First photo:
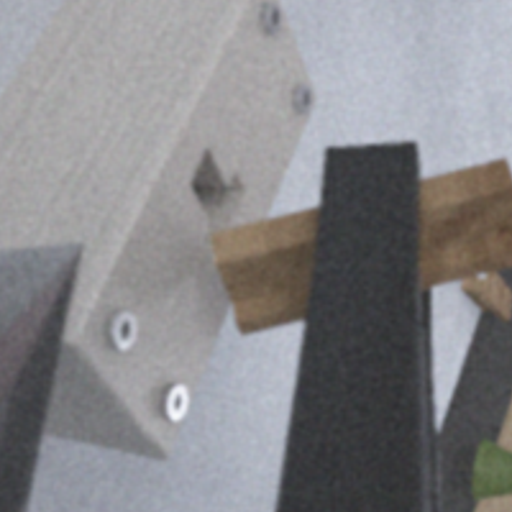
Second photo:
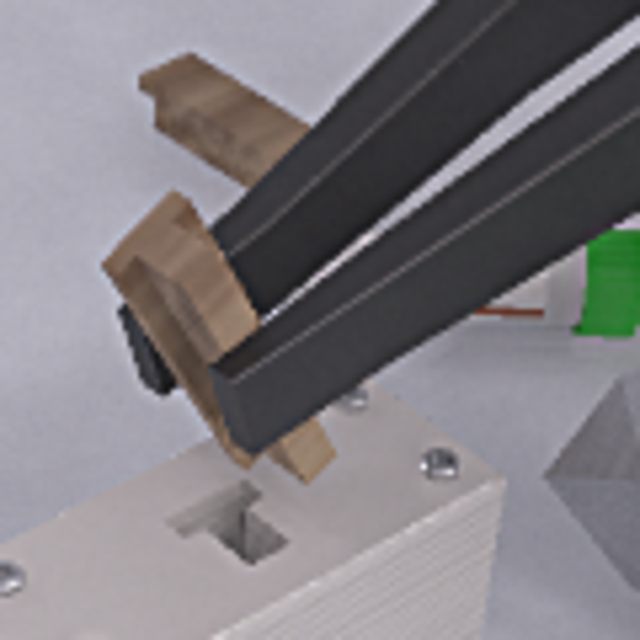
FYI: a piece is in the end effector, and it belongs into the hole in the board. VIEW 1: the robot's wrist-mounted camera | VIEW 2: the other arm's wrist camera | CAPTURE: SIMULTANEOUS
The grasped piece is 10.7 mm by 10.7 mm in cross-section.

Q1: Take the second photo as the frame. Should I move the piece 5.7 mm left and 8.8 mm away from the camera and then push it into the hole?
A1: No. That move goes the wrong way. Tilt the piece's tail end 22.5° right and 16.4° away from the camera, pivoting on its tip. Move the piece 5.7 mm left and 8.8 mm toward the camera. Then guide it straight in.
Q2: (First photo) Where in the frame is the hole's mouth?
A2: (214, 196)
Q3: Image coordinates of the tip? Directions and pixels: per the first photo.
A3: (224, 276)
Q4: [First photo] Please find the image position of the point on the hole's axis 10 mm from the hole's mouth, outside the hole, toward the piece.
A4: (286, 201)
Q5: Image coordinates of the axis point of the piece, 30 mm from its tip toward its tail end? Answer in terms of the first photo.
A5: (466, 214)
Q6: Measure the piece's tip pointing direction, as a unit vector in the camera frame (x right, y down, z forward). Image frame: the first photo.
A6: [-0.97, 0.25, 0.01]
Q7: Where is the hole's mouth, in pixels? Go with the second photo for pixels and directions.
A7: (236, 526)
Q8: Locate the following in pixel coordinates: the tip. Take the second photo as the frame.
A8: (292, 448)
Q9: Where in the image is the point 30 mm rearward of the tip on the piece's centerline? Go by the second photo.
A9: (191, 285)
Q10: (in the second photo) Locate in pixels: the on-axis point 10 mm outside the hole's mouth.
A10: (240, 456)
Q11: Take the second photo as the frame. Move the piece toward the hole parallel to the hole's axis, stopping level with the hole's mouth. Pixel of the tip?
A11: (290, 478)
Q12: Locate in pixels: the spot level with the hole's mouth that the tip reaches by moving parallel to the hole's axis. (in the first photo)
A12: (192, 273)
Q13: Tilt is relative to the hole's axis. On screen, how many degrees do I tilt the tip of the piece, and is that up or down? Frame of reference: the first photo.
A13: 19.4°, up
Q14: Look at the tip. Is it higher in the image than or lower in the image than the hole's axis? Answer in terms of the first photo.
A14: lower
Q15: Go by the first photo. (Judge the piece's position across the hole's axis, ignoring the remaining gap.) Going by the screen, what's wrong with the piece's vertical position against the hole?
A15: It's low
